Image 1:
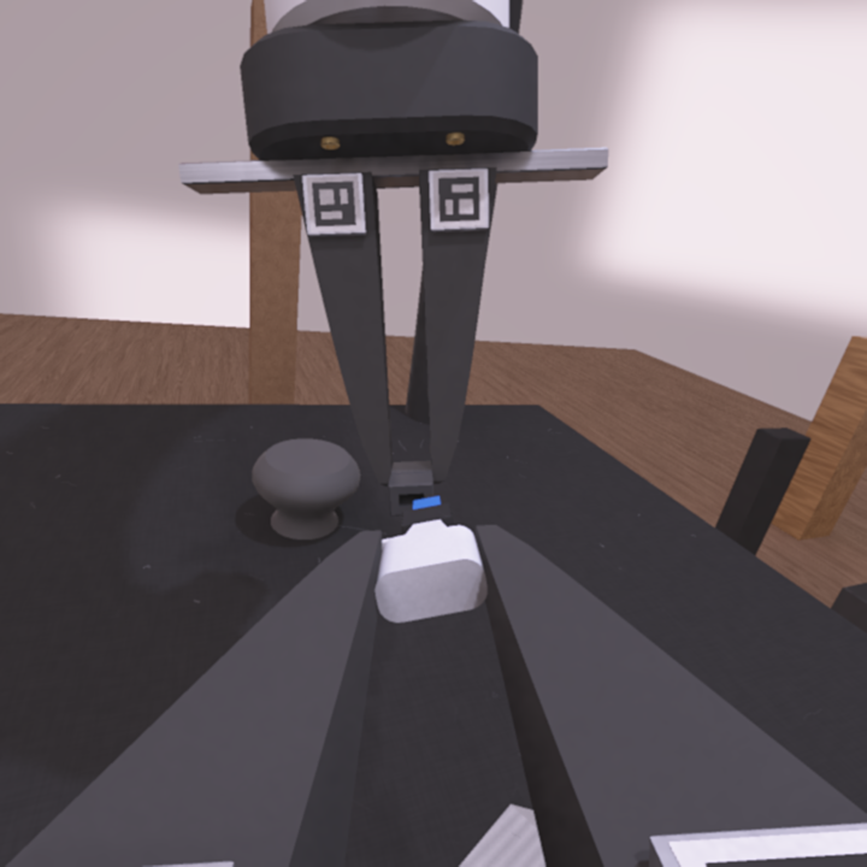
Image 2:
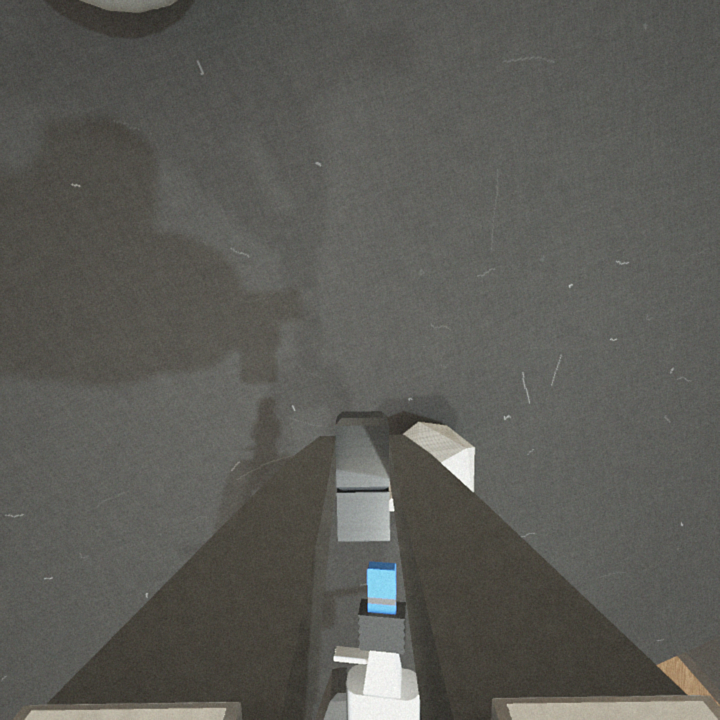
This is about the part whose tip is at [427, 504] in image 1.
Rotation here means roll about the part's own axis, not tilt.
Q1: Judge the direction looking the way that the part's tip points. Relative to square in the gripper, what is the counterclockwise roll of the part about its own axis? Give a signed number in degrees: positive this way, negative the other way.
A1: +8
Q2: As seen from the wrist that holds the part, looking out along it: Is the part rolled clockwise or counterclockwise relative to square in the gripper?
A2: Counterclockwise
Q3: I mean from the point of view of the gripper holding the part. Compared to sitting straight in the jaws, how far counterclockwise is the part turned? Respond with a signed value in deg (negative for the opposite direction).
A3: +8
